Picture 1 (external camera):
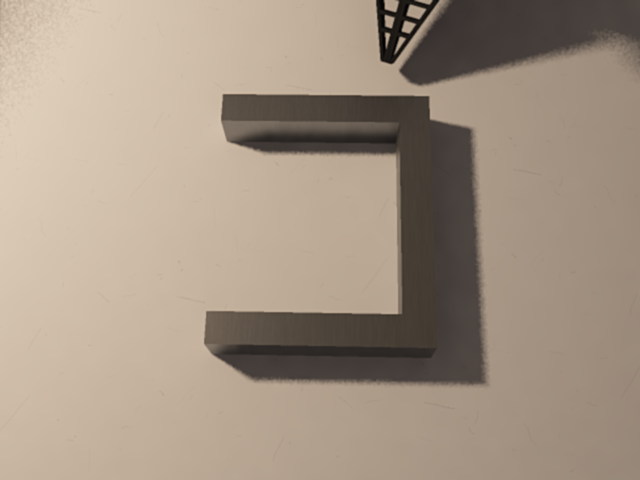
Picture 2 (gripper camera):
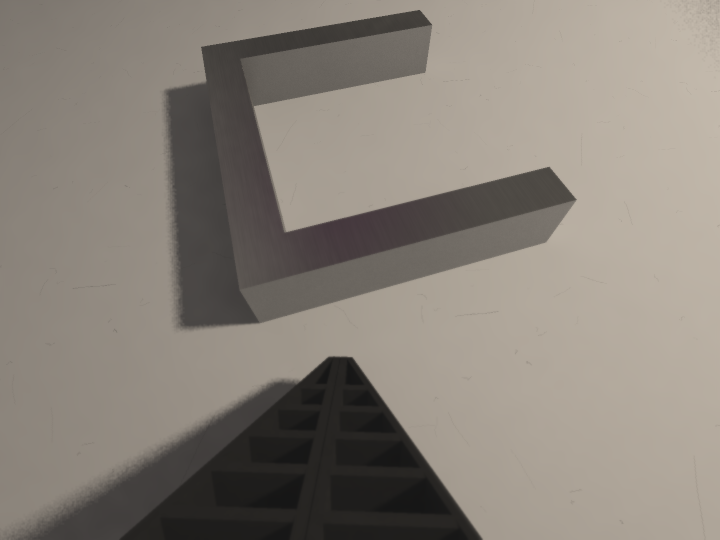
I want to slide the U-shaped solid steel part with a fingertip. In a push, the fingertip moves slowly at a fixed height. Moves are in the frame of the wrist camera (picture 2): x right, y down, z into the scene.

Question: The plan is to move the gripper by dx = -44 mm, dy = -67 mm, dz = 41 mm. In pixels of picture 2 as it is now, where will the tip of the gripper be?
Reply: [250, 203]

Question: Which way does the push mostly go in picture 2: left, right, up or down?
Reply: up

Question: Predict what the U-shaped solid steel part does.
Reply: It slides, and turns clockwise by about 15° (seen from above).

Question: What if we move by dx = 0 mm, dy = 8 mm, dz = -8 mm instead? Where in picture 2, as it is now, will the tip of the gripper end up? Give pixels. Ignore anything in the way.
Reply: [339, 404]

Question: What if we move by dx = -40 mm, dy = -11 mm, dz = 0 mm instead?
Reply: [226, 341]

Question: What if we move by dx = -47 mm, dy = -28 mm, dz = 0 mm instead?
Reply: [206, 293]

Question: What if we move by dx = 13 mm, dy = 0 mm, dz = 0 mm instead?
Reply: [378, 372]

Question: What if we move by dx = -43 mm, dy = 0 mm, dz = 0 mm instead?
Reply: [219, 372]
